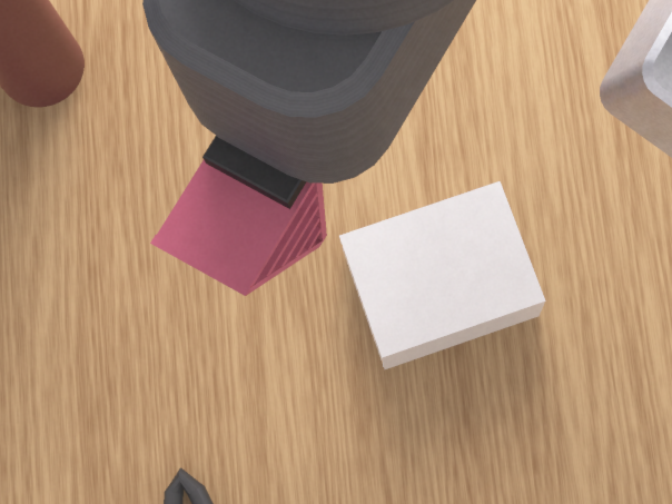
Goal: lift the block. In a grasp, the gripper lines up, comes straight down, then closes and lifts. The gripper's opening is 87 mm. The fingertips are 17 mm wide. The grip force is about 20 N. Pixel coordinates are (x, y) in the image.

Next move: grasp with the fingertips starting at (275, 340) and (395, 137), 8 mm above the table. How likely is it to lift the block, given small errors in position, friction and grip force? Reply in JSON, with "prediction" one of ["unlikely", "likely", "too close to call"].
{"prediction": "unlikely"}
